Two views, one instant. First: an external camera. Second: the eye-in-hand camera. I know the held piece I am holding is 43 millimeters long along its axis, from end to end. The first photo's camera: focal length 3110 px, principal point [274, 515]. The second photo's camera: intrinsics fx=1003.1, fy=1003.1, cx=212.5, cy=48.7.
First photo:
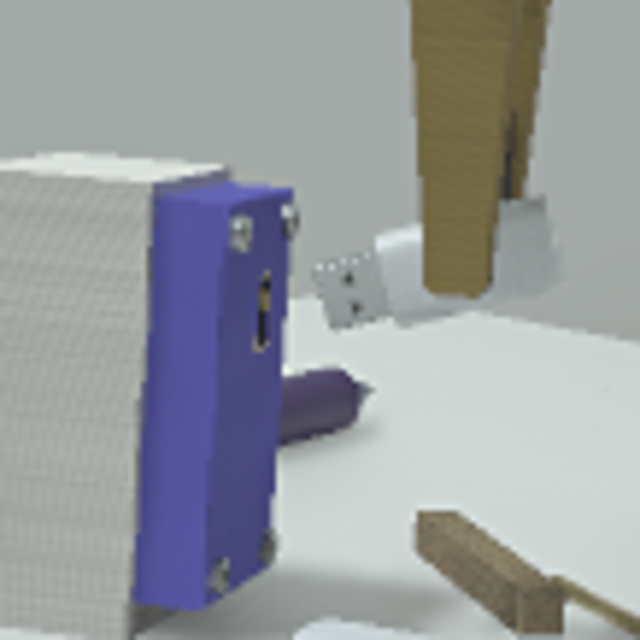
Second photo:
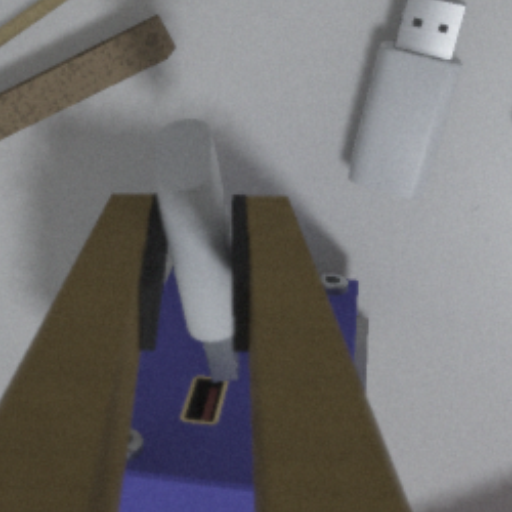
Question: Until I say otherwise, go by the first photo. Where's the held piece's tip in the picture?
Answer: [323, 298]

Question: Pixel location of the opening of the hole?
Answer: [263, 312]

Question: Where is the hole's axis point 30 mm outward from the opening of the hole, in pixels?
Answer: [424, 328]

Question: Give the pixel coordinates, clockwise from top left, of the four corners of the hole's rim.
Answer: [261, 279], [269, 276], [265, 345], [257, 348]

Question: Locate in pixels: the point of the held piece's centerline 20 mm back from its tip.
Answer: [431, 271]

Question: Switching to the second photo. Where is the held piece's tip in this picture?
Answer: [224, 352]

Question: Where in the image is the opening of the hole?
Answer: [205, 399]

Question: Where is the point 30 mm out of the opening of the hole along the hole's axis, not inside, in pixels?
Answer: [206, 242]

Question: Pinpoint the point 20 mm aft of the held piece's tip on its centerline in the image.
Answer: [206, 266]

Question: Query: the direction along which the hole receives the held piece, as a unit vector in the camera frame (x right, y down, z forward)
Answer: [-0.01, 0.97, 0.25]

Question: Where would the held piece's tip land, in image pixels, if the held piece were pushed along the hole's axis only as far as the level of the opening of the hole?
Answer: [223, 416]

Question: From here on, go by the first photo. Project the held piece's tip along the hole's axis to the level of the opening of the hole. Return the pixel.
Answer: [258, 291]

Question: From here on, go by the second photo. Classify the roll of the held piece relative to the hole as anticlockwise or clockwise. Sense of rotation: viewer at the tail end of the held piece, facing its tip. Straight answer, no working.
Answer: Anticlockwise

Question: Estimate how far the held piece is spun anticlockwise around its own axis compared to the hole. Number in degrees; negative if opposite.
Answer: +8.9

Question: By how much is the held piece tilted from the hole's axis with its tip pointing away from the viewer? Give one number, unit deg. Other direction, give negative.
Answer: +17.6

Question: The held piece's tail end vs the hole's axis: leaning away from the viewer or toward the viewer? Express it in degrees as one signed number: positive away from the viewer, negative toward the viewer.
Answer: -17.6

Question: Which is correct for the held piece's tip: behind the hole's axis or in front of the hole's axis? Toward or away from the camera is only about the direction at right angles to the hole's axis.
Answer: In front
